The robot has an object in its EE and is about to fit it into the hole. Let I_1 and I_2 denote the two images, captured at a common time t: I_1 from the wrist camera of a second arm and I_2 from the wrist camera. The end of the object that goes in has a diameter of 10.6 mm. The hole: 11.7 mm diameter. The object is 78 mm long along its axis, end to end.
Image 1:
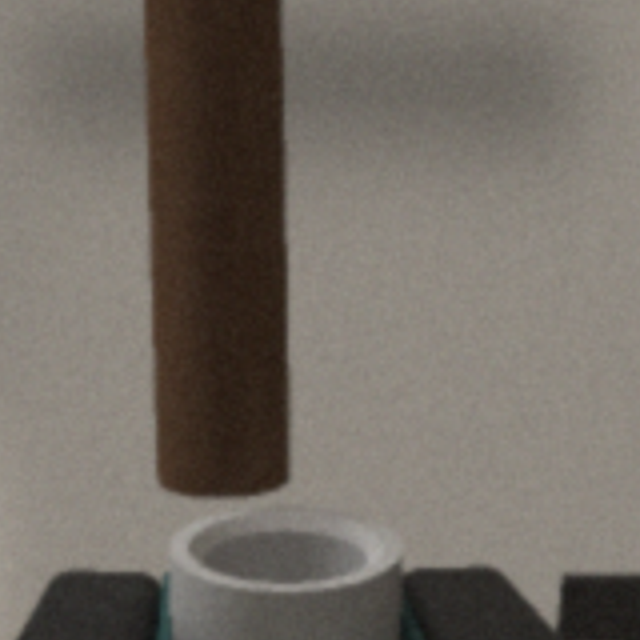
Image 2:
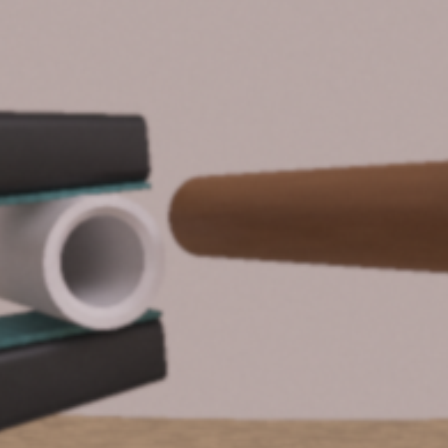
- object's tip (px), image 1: (223, 478)
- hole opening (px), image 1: (286, 545)
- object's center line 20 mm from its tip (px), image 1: (218, 229)
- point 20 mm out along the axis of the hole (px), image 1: (286, 270)
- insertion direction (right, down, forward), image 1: [0.01, 1.00, 0.09]
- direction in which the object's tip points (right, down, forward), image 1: [0.02, 1.00, 0.06]
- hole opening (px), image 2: (106, 262)
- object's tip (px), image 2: (203, 216)
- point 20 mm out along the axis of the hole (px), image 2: (184, 273)
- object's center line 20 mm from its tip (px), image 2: (297, 216)
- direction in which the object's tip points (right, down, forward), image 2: [-0.50, -0.01, 0.86]
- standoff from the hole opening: 0 mm
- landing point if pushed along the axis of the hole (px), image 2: (202, 216)
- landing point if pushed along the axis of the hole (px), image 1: (223, 482)

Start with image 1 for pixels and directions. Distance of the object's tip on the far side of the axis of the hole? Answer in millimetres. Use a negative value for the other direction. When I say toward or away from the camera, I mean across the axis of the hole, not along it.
+14

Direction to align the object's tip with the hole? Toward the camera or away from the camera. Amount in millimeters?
14 mm toward

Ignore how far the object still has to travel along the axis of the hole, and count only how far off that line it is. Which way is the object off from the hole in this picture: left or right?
left

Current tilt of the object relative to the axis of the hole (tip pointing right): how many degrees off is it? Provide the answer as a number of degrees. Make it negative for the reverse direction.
+1
